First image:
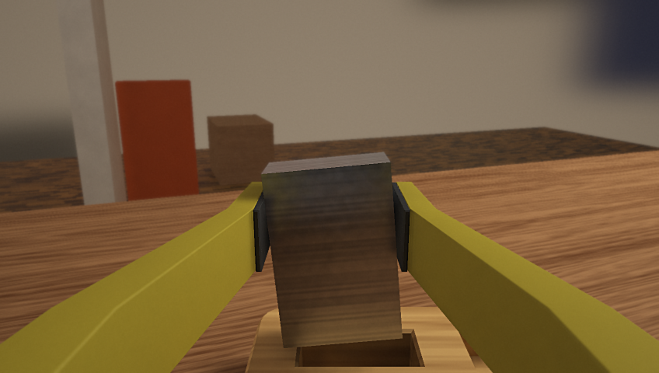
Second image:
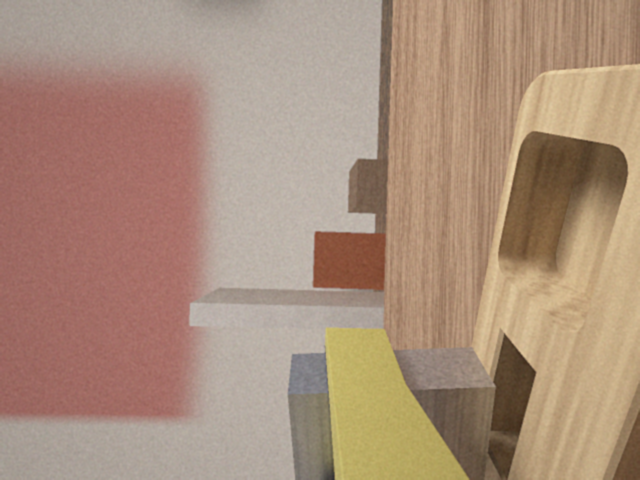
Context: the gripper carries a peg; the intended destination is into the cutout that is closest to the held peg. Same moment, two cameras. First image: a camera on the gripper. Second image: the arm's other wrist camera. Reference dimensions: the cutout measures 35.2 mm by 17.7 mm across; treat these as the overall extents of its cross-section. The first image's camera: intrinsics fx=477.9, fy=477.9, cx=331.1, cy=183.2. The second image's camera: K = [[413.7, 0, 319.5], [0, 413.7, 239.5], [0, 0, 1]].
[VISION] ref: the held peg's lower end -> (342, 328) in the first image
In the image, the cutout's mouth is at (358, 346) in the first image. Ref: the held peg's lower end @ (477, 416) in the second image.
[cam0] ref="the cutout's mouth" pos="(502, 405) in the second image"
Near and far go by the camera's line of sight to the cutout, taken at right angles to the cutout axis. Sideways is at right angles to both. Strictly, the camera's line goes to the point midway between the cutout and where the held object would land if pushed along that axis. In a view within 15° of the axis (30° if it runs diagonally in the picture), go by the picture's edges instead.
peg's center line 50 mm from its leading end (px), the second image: (299, 422)
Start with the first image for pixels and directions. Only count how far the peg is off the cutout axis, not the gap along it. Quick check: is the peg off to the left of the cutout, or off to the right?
It's off to the left.
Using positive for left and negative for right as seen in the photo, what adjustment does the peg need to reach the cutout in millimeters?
-5 mm
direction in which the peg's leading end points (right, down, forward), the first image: [0.09, 0.97, 0.22]
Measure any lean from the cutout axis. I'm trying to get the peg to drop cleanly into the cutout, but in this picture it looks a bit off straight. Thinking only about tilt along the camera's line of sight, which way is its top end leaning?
Away from the camera
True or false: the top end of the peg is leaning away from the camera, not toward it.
True
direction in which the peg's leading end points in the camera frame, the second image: [1.00, -0.04, -0.02]
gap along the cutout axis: 6 mm
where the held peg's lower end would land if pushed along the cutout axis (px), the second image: (497, 416)
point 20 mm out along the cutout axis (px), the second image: (430, 404)
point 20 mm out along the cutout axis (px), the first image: (358, 286)
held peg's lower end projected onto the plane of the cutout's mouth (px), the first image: (342, 344)
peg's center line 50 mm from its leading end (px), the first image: (326, 167)
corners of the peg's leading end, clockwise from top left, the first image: (288, 319), (395, 310), (402, 338), (283, 348)
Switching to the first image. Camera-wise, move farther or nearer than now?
Nearer
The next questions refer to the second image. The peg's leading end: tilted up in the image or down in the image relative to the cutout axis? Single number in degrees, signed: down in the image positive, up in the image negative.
-3
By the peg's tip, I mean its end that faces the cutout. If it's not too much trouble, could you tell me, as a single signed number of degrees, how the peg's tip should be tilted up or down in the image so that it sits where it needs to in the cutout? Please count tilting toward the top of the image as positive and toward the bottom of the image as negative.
-3°
